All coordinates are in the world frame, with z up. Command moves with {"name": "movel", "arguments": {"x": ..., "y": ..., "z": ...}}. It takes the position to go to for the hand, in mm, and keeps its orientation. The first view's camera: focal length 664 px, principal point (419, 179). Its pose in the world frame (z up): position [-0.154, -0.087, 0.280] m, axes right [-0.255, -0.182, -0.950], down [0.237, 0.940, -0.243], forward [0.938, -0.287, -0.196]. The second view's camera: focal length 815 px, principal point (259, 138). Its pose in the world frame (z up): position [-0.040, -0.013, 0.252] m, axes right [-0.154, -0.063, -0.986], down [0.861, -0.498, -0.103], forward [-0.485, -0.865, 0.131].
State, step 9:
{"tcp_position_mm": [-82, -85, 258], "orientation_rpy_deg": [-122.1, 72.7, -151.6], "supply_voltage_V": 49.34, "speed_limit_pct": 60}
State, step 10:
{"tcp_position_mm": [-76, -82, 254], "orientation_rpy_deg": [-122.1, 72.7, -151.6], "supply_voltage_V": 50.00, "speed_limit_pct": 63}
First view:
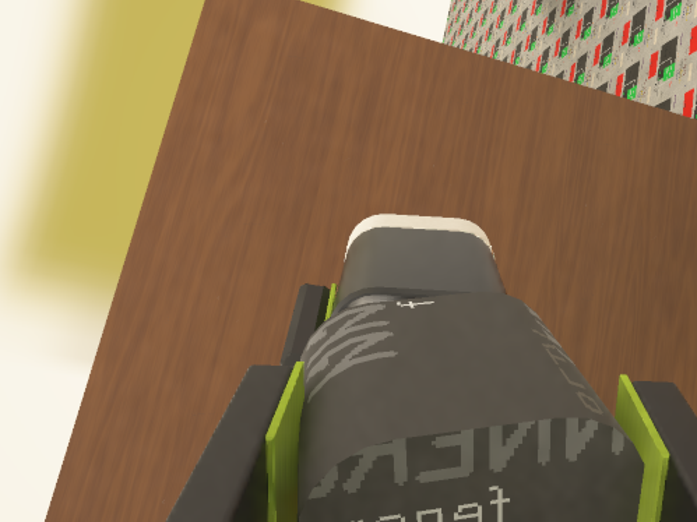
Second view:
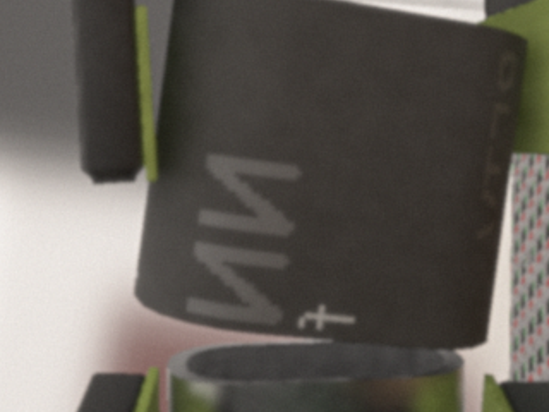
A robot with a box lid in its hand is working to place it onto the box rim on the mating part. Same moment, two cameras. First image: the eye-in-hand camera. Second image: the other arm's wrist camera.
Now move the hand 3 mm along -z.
{"name": "movel", "arguments": {"x": -76, "y": -82, "z": 251}}

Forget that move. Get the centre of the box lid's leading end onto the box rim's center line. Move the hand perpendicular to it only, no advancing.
{"name": "movel", "arguments": {"x": -75, "y": -80, "z": 253}}
